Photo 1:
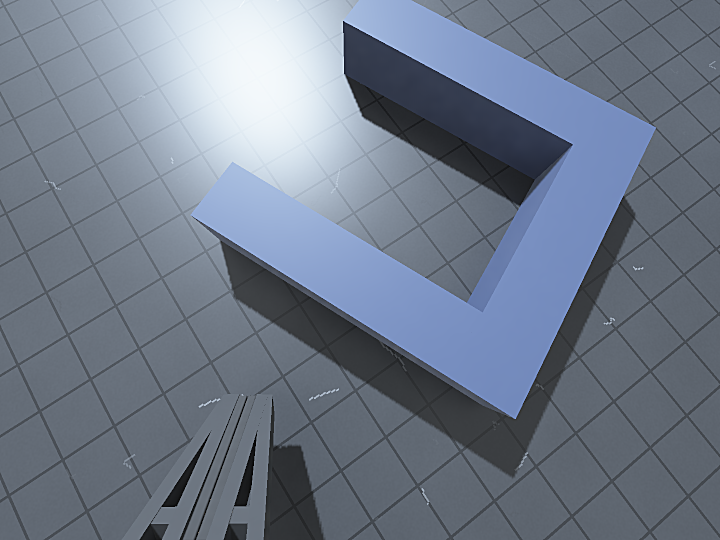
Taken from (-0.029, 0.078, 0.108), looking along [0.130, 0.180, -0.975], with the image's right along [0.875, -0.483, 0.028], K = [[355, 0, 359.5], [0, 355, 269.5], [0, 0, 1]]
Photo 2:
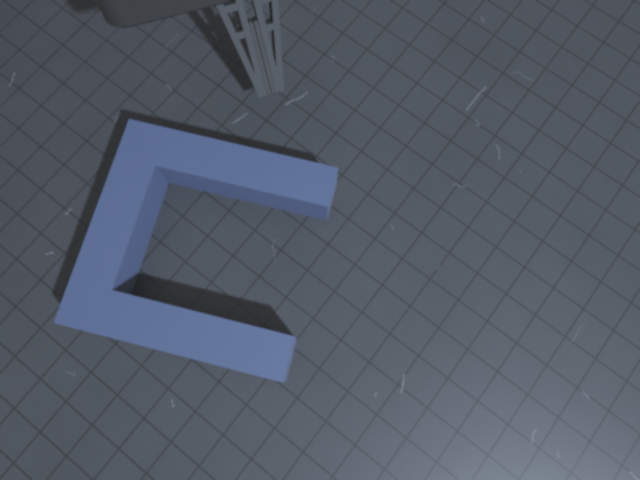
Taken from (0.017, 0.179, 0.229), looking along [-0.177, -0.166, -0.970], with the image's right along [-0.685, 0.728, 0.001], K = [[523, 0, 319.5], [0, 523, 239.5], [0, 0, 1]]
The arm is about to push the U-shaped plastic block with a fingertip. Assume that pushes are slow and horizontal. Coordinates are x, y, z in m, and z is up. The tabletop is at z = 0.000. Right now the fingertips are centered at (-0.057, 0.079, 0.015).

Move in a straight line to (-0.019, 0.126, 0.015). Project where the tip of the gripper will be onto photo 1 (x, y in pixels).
(299, 179)

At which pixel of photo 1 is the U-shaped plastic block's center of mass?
(451, 200)

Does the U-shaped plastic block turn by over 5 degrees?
Yes.
